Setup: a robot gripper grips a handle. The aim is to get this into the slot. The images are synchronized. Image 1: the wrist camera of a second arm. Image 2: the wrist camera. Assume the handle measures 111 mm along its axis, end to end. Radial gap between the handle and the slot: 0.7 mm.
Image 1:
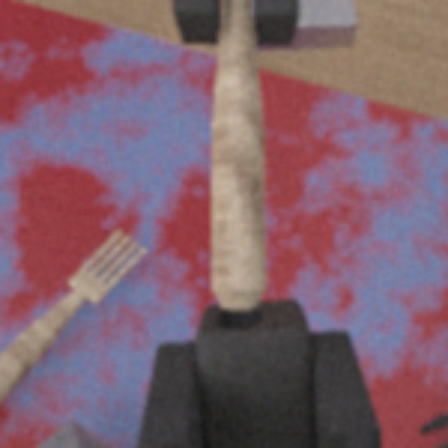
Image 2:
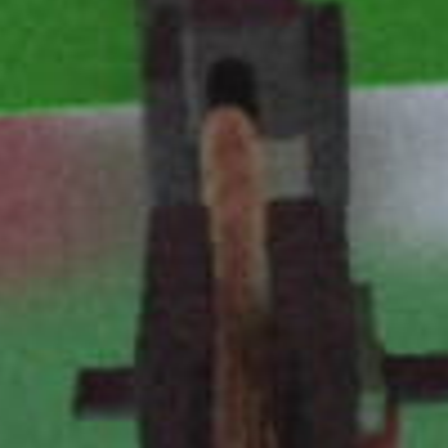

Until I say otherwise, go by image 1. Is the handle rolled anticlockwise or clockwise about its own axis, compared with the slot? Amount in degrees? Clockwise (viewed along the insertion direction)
anticlockwise, 20 deg
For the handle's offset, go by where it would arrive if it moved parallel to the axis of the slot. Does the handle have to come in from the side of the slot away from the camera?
No
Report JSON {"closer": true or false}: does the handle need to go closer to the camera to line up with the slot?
{"closer": false}
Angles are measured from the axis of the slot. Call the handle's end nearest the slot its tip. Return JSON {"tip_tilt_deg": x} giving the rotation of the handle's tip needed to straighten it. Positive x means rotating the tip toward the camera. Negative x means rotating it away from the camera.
{"tip_tilt_deg": -9}
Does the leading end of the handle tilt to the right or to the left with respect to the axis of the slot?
left
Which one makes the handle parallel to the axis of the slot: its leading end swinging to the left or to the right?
right
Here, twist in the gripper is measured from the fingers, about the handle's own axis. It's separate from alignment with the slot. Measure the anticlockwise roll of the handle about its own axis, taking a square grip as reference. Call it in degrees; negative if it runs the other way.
20
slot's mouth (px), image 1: [239, 317]
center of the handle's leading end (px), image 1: [238, 307]
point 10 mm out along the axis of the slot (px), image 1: [236, 273]
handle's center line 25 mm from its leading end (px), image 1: [237, 190]
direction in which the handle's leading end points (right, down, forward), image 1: [0.01, 1.00, -0.08]
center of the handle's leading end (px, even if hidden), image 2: [233, 135]
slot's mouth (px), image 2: [231, 94]
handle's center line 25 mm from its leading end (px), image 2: [236, 189]
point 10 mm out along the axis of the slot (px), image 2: [230, 120]
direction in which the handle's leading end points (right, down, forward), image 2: [-0.08, -0.24, 0.97]
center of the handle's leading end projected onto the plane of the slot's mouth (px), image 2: [233, 124]
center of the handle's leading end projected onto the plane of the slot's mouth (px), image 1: [239, 326]
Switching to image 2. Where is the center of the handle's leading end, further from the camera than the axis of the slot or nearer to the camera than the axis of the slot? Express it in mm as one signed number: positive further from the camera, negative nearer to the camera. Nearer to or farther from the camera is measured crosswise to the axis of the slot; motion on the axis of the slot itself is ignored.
7
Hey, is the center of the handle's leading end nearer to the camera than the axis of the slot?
no
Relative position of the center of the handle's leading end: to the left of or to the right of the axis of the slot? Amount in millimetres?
right, 1 mm
